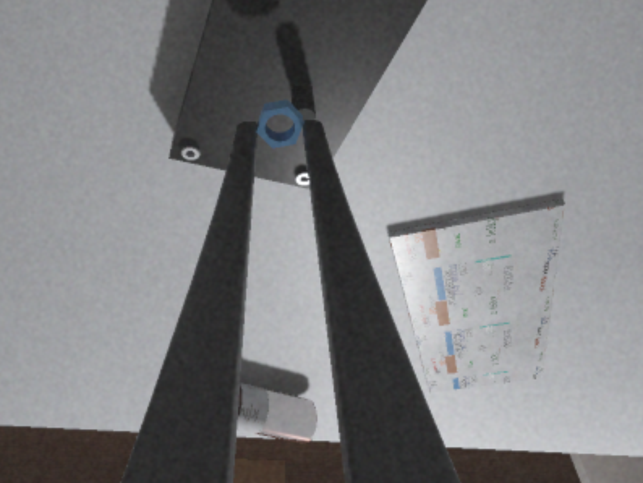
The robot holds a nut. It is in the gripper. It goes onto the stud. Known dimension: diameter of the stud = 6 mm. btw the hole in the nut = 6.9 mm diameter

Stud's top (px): [304, 117]
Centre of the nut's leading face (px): [279, 119]
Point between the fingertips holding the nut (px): [279, 127]
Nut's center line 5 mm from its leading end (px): [280, 127]
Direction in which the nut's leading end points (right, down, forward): [-0.01, -0.40, 0.92]
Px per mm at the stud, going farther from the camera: 3.0
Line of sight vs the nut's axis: 24°
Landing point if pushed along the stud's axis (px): [279, 112]
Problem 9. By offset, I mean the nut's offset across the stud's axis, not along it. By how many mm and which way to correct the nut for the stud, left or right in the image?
6 mm right
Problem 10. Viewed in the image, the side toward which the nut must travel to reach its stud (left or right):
Right
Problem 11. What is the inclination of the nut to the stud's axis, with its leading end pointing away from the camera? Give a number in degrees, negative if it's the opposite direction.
18
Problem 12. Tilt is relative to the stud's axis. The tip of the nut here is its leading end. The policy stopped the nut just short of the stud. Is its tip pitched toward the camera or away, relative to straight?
Its tip is pitched away from the camera.
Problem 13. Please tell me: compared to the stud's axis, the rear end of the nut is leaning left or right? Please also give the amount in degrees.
1° right
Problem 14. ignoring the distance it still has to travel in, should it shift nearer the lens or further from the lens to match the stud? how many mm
further from the lens, 2 mm
